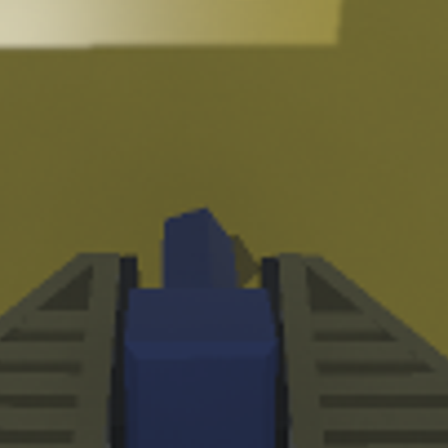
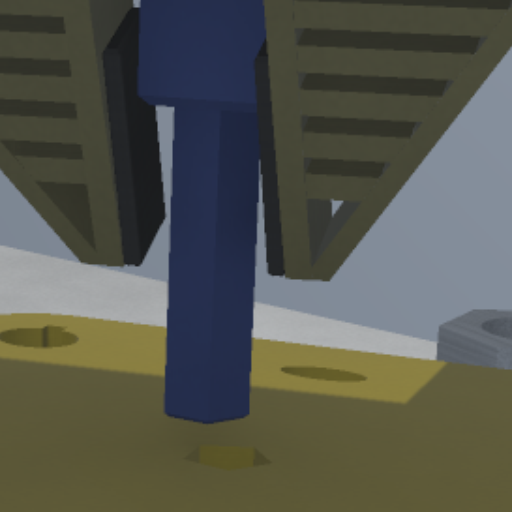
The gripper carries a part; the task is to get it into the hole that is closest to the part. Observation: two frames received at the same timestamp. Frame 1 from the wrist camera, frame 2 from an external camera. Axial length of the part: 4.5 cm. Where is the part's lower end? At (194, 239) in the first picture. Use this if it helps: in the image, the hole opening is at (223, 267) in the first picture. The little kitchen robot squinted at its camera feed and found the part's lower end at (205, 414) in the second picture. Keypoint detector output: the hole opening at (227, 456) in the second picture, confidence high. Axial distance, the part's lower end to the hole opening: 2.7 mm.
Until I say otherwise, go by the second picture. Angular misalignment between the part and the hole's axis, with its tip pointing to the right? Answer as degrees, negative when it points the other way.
+1

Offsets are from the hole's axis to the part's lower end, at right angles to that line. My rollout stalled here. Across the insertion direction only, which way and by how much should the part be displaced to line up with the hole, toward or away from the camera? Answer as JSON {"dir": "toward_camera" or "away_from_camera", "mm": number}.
{"dir": "toward_camera", "mm": 5.3}

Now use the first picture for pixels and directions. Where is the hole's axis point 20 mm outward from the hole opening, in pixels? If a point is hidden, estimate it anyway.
(232, 335)

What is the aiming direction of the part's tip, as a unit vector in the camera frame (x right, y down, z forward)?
[-0.04, -0.30, 0.95]

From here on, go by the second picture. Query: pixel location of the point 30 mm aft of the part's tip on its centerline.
(217, 110)

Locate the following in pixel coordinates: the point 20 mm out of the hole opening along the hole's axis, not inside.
(238, 255)

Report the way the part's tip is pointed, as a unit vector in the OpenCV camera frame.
[-0.04, 0.96, 0.29]

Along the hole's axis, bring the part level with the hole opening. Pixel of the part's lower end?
(204, 440)

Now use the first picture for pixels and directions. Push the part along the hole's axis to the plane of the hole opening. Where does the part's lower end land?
(193, 231)
